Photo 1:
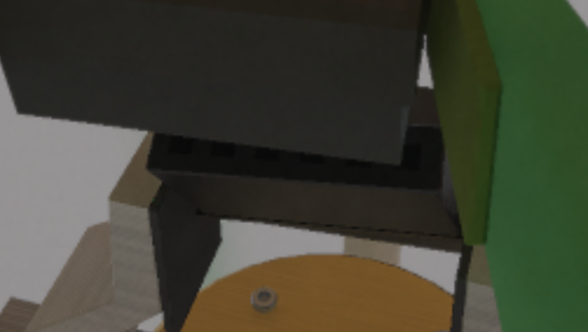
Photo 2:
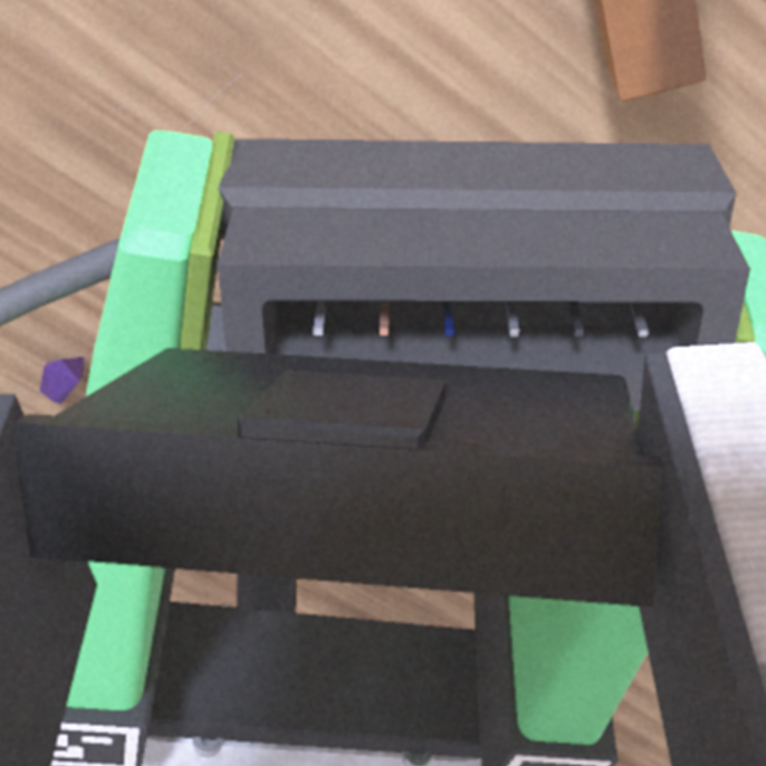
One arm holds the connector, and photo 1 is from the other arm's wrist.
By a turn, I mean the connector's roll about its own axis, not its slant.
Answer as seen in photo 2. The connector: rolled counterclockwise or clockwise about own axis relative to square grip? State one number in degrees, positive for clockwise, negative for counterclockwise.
6
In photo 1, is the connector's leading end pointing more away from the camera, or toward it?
toward
